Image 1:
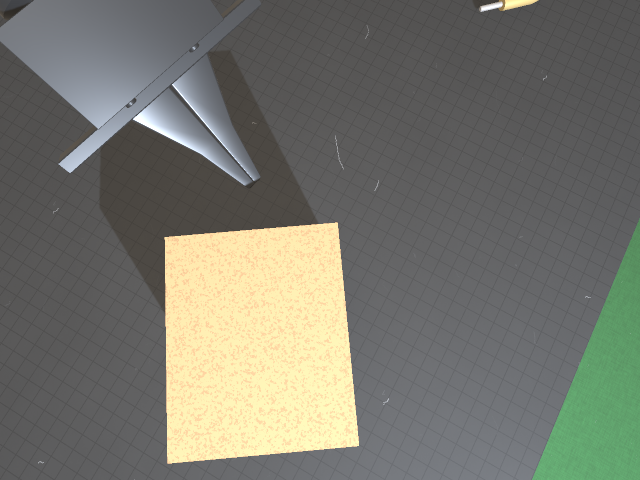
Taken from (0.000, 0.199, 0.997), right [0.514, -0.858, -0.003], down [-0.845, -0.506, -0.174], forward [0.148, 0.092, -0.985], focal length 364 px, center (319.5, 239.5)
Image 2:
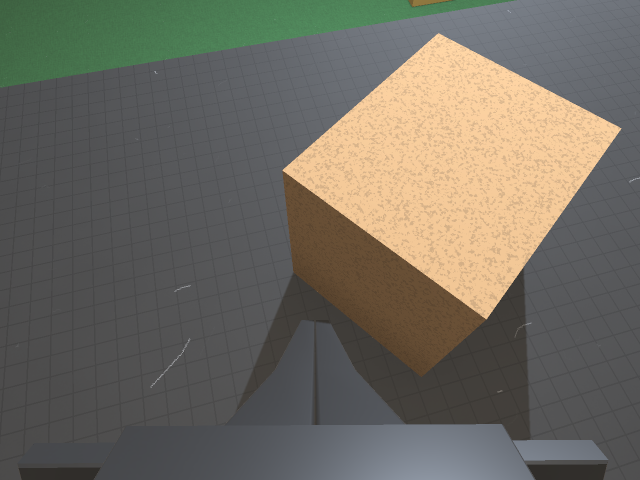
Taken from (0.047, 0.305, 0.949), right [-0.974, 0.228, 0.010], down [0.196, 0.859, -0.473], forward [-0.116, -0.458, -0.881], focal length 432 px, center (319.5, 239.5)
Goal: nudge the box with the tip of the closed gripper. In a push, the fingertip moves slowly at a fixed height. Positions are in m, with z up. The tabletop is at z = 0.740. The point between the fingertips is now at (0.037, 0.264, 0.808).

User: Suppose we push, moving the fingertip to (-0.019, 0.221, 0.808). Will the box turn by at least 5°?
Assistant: No

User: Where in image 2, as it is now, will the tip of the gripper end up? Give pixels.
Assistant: (429, 193)

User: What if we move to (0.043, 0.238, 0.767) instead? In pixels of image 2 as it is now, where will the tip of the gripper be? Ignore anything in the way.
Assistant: (289, 301)

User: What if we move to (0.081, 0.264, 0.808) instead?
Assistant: (182, 357)

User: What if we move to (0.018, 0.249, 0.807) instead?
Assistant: (358, 277)

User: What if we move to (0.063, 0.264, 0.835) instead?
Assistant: (224, 319)
